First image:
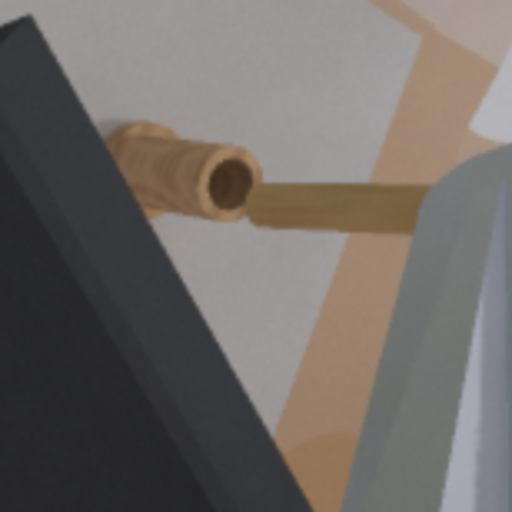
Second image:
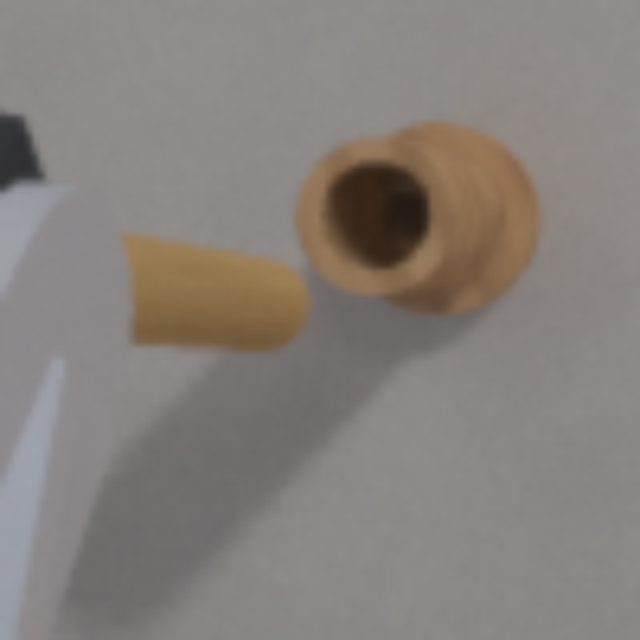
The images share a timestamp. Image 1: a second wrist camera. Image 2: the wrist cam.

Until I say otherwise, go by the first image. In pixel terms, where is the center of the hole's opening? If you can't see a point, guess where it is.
(231, 184)
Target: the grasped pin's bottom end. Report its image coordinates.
(263, 205)
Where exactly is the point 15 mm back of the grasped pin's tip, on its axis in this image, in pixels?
(339, 207)
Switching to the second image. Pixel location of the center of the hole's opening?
(375, 216)
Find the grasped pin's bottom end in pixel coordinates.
(262, 304)
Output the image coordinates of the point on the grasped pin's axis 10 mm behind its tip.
(208, 298)
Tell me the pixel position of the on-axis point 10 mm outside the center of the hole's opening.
(341, 215)
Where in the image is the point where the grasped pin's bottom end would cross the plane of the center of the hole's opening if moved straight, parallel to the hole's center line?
(325, 297)
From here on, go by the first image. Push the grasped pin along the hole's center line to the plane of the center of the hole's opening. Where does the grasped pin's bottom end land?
(191, 193)
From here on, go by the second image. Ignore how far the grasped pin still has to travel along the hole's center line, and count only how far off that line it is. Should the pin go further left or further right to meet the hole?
right
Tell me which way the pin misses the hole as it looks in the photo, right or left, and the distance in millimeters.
Left, 3.3 millimeters
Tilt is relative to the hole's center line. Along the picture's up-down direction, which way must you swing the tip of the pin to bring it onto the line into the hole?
Upward
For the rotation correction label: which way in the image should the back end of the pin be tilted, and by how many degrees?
Right, 3°
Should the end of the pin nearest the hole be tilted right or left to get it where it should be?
left
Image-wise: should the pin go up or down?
Up
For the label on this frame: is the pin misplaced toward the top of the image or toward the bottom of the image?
Bottom
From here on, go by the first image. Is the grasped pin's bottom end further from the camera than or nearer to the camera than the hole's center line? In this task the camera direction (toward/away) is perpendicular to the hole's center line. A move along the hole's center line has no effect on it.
nearer
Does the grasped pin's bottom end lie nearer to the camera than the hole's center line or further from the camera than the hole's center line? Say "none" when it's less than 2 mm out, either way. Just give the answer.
nearer
